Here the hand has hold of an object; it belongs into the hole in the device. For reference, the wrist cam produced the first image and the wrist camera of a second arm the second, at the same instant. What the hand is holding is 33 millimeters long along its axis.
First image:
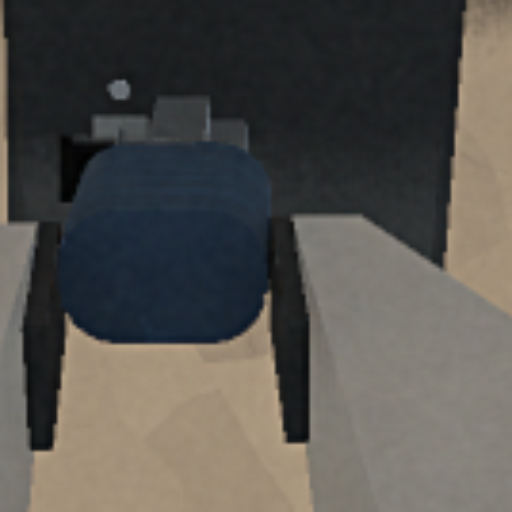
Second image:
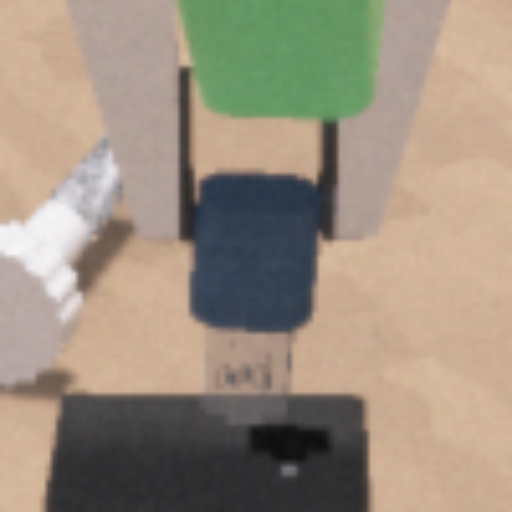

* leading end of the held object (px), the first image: (185, 152)
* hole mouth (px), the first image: (119, 170)
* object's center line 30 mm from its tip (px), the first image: (165, 263)
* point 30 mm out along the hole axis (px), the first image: (112, 288)
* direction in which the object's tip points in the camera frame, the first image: [0.03, -0.36, 0.93]
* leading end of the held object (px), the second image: (243, 403)
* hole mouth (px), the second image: (289, 439)
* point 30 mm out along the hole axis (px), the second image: (290, 253)
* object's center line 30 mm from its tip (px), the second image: (258, 213)
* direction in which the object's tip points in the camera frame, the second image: [-0.06, 0.86, 0.50]
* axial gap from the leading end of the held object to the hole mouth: 9.1 mm
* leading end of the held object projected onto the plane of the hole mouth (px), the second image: (243, 458)
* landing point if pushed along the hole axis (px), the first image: (184, 122)
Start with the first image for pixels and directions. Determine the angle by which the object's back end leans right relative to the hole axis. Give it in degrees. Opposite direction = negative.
-3.9
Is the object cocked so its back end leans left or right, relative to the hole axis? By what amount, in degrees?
left, 3.9°
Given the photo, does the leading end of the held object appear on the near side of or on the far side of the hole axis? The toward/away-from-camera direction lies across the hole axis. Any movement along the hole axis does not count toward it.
near side
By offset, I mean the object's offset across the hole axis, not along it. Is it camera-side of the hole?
Yes.
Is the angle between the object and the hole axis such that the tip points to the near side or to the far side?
far side
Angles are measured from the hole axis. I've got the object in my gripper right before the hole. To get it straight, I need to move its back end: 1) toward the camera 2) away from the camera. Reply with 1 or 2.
2
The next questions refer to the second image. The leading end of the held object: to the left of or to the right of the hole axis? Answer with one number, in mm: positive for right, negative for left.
-6.4
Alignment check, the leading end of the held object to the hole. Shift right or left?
right
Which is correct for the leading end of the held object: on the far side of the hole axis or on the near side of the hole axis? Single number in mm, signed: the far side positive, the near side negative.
-5.0
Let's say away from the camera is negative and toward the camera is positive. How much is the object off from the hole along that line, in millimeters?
+5.0 mm
